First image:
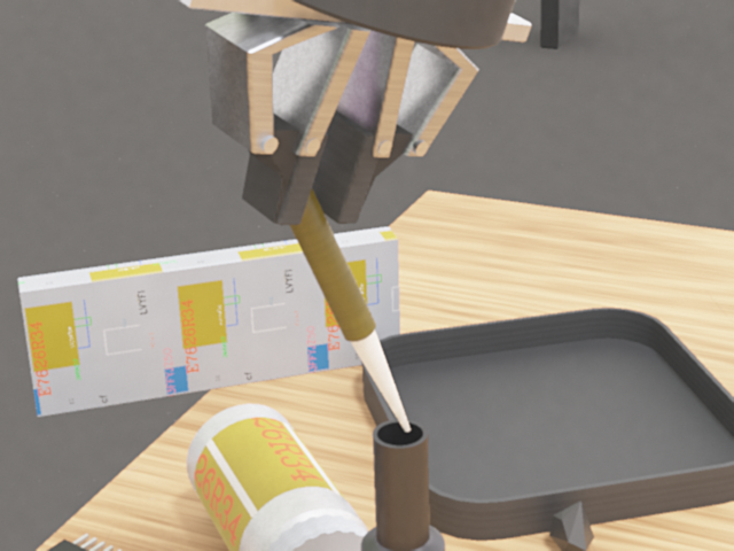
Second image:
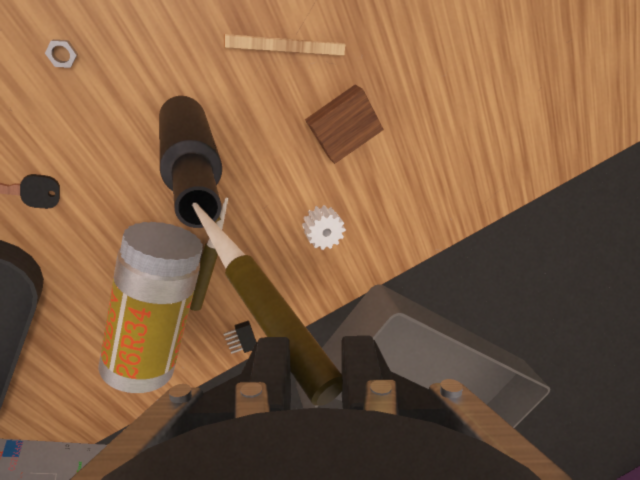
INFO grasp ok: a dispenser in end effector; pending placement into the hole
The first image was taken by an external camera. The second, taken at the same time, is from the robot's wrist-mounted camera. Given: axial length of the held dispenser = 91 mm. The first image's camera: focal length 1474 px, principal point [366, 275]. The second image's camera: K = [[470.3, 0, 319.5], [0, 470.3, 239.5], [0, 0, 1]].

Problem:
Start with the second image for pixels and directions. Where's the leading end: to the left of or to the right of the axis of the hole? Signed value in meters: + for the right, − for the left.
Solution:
-0.001
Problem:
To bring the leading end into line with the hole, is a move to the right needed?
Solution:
yes
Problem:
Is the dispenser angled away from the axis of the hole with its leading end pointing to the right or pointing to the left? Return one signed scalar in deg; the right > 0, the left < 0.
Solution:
-16.7
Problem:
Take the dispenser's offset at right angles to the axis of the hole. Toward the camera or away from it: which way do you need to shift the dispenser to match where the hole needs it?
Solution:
Away
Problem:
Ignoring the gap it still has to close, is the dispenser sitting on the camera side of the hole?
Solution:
Yes
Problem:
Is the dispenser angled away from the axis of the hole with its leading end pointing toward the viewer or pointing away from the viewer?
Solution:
toward
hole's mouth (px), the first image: [400, 433]
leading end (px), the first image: [407, 430]
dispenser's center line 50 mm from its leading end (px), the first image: [345, 299]
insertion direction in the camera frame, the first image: [0.03, 0.91, 0.42]
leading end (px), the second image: [194, 204]
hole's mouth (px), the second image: [198, 207]
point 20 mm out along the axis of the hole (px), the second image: [202, 231]
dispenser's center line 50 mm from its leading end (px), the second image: [256, 291]
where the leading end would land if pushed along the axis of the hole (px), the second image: [194, 202]
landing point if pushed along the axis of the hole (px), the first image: [407, 434]
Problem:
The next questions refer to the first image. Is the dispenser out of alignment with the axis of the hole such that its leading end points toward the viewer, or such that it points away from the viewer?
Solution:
away
